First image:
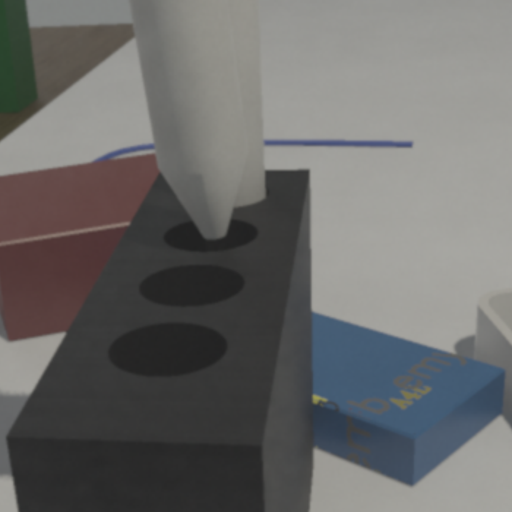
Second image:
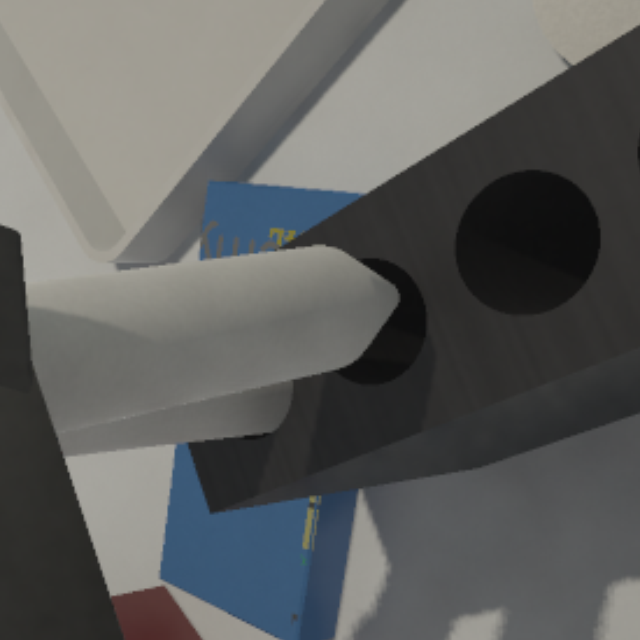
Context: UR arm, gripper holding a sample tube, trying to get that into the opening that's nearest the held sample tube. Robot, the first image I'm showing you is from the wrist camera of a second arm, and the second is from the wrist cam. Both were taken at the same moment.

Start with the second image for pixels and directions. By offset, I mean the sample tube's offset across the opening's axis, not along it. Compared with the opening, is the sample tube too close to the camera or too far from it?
Too close

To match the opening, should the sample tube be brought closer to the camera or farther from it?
Farther

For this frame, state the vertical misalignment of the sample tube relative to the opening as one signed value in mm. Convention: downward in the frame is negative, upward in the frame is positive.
+3 mm

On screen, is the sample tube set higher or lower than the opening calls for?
higher

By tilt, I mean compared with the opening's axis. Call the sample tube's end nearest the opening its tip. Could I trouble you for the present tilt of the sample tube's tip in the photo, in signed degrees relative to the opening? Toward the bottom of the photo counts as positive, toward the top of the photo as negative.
-5°

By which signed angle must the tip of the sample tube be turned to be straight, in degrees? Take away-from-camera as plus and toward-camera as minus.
-2°

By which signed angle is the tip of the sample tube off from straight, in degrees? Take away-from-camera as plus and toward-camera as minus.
+2°

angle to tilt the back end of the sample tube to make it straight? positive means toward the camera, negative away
-2°
